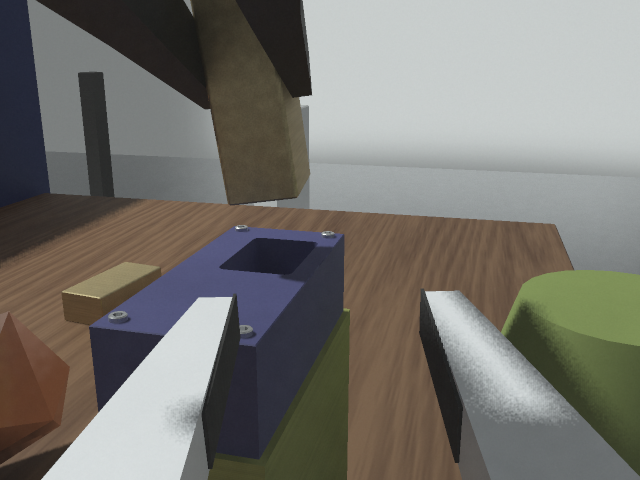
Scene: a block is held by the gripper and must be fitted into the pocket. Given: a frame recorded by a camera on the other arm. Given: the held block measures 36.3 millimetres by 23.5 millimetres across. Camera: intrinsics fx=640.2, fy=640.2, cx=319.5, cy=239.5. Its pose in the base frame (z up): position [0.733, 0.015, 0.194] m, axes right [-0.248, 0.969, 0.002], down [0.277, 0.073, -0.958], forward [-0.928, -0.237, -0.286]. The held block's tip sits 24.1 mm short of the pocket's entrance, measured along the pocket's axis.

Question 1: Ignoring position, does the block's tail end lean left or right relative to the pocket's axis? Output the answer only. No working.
left

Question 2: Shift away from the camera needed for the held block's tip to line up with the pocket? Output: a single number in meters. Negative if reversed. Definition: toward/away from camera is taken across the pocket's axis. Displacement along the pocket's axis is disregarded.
0.0013

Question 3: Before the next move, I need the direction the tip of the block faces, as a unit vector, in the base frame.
[-0.04, 0.13, -0.99]

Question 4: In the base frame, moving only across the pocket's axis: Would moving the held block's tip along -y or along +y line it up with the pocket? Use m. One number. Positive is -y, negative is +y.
0.0011

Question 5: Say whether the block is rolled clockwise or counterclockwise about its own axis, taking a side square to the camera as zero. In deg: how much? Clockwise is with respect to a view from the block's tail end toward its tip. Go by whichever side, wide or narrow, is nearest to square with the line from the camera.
clockwise, 12°

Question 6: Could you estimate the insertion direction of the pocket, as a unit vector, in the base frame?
[0.00, 0.00, -1.00]

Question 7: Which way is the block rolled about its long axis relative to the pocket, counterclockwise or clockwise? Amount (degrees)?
counterclockwise, 9°

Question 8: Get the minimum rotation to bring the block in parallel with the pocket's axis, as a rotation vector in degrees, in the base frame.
[-8, -2, 0]

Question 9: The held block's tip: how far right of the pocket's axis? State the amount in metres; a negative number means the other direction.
0.0007
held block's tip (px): (272, 189)
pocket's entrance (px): (271, 254)
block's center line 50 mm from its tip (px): (247, 40)
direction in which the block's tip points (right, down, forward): [0.14, 0.95, 0.29]
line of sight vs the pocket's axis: 72°
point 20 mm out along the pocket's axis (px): (270, 200)
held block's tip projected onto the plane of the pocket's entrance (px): (273, 255)
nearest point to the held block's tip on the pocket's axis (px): (270, 188)
